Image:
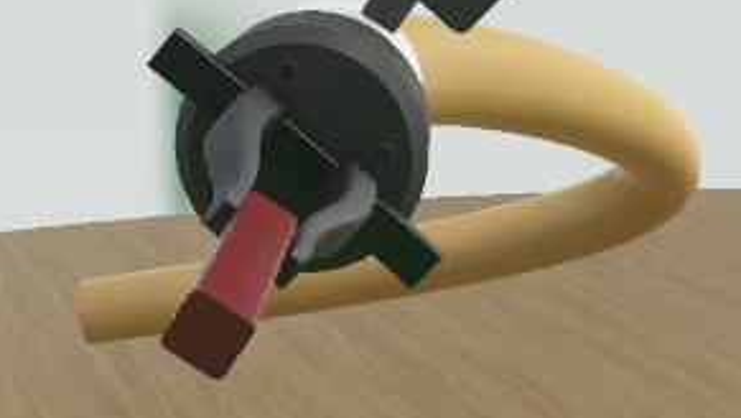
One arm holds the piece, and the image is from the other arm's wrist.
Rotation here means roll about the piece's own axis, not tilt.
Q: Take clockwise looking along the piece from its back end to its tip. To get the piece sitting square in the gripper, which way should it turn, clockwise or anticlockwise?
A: Anticlockwise
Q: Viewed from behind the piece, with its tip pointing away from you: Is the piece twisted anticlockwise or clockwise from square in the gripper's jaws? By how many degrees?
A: 8 deg clockwise
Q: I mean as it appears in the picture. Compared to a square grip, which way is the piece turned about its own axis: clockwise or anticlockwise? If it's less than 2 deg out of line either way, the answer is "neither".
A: Anticlockwise
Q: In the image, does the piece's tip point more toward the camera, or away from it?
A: Toward
